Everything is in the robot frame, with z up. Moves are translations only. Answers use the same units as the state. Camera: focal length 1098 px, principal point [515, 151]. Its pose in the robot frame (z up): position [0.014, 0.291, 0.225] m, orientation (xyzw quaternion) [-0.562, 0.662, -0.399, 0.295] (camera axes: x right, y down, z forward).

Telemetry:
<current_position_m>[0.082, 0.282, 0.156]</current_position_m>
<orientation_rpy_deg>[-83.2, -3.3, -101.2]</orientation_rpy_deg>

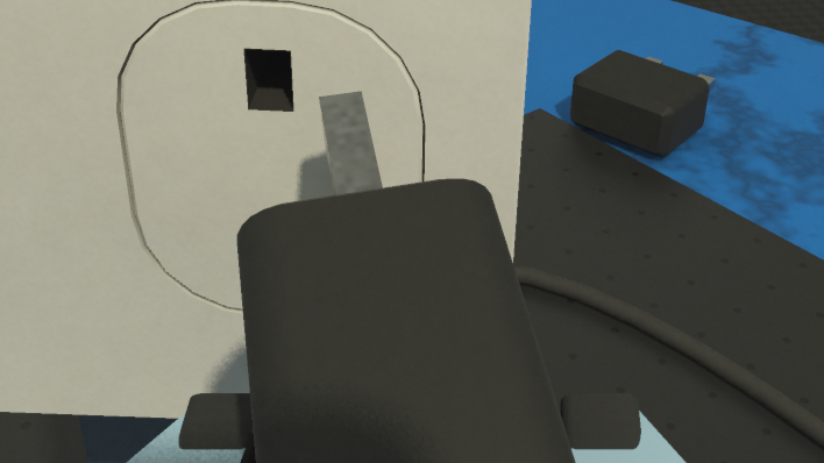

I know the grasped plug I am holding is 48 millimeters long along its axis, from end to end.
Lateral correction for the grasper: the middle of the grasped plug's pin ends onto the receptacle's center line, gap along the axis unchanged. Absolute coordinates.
[0.084, 0.291, 0.155]
